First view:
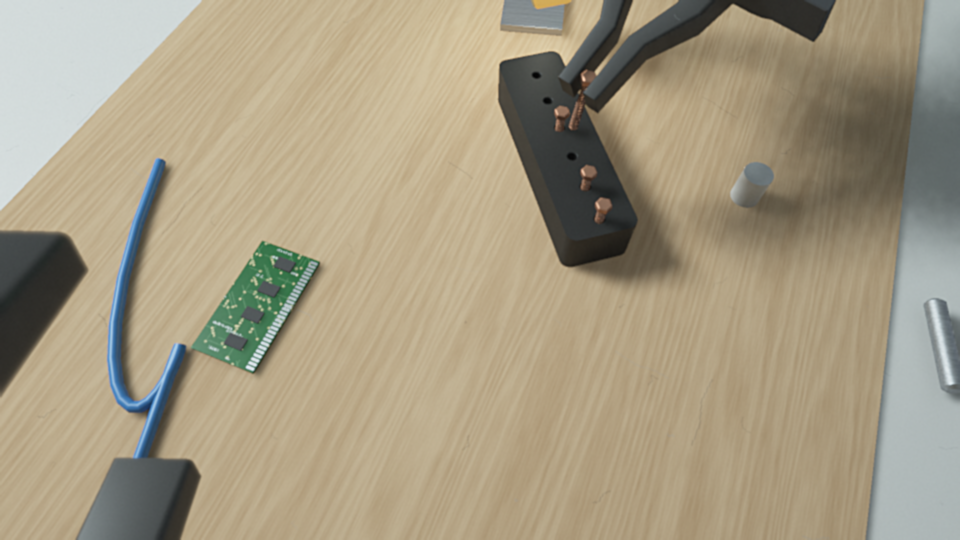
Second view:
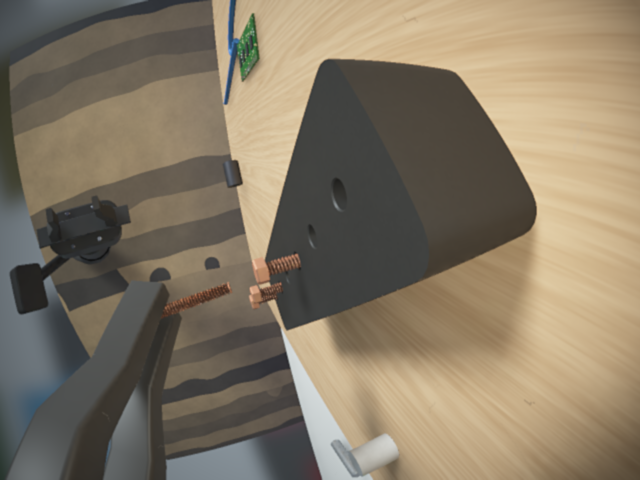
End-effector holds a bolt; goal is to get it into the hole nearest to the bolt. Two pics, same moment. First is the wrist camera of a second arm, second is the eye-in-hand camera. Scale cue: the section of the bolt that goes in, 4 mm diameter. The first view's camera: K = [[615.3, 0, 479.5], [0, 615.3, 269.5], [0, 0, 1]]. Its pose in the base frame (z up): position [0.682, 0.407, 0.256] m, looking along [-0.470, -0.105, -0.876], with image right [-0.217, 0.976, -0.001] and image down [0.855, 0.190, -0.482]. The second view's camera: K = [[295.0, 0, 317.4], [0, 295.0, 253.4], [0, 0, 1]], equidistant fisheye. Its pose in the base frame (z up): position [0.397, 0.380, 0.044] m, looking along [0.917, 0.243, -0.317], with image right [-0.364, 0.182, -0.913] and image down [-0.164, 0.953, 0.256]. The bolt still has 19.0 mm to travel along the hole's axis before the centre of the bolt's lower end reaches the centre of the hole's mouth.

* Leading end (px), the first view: [573, 126]
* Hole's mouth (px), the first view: [572, 156]
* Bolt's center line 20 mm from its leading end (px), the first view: [583, 96]
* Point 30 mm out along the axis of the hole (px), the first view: [581, 111]
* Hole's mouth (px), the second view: [287, 276]
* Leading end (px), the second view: [230, 287]
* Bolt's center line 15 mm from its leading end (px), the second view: [186, 303]
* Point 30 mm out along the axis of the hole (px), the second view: [199, 301]
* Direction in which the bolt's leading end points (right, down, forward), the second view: [0.91, -0.32, 0.25]
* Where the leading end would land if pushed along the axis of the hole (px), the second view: [287, 271]
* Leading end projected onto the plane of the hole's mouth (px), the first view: [568, 153]
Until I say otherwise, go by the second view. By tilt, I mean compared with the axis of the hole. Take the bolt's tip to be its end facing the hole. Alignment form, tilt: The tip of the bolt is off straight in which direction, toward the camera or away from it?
The tip is off straight by 4° toward the camera.
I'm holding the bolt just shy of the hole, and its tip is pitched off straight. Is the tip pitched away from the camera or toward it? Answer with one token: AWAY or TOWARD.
TOWARD
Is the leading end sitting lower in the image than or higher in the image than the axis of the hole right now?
Higher
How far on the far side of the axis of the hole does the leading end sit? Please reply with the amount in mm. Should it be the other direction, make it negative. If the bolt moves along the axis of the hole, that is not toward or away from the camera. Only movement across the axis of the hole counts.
-2
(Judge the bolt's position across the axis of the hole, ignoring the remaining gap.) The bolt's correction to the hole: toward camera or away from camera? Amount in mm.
Away from camera, 2 mm.
